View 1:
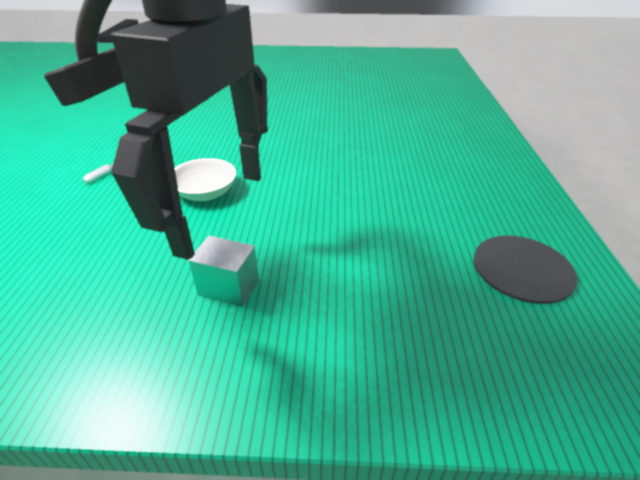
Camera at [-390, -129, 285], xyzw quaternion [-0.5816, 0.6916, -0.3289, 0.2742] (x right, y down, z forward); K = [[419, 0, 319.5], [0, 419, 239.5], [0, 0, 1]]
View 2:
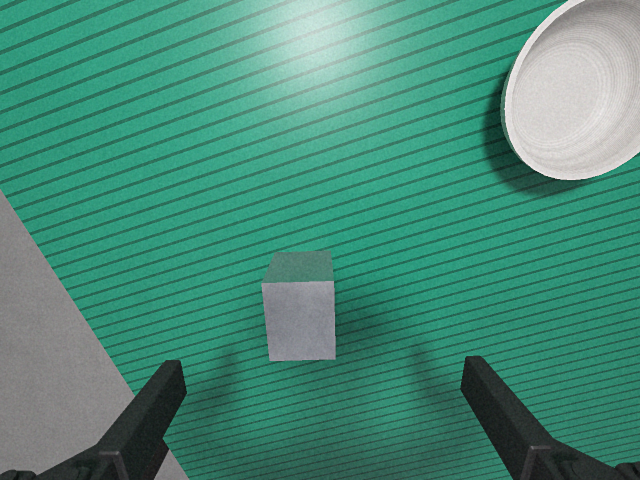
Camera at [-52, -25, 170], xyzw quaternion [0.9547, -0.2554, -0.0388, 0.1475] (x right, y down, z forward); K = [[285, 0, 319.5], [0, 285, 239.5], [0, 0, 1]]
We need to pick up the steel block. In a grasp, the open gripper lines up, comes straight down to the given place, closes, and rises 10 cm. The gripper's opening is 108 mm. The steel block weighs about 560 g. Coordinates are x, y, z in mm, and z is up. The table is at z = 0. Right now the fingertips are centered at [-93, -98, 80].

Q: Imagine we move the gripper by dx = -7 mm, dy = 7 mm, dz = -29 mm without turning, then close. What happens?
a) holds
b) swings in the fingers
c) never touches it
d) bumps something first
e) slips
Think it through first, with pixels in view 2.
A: Open fingertips: [191, 327] and [414, 323]
Their height above the table: 50 mm
Way in: clear.
Between the pads: nothing. They close 7 mm short of it.
Answer: c
